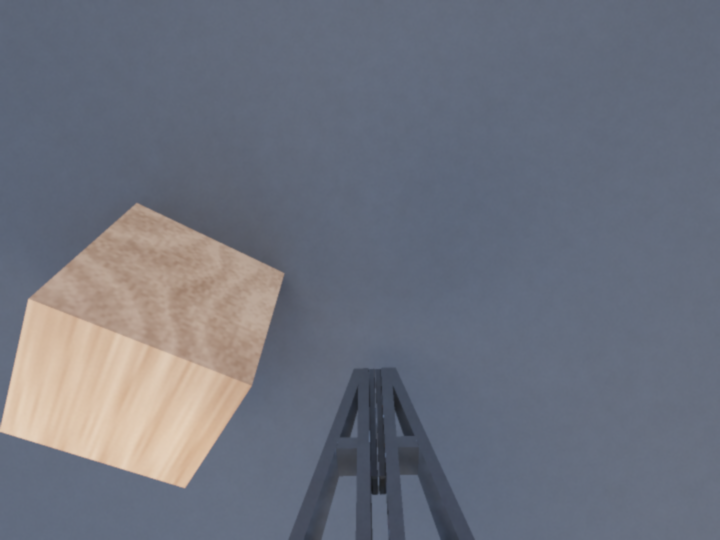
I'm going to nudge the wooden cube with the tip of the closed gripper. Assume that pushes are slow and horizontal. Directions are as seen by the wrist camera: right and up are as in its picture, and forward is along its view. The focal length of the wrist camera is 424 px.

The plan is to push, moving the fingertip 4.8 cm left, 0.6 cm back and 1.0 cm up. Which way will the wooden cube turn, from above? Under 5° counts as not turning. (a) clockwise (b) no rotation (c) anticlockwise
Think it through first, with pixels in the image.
The push goes from (375, 376) to (215, 347).
In the image, it goes mostly left.
The center of mass is at (160, 342). Projected to the push's height, it's at (164, 335).
The push's line passes through the center of mass.
Pushing left, through the center of mass, slides it with almost no turn.
Answer: b
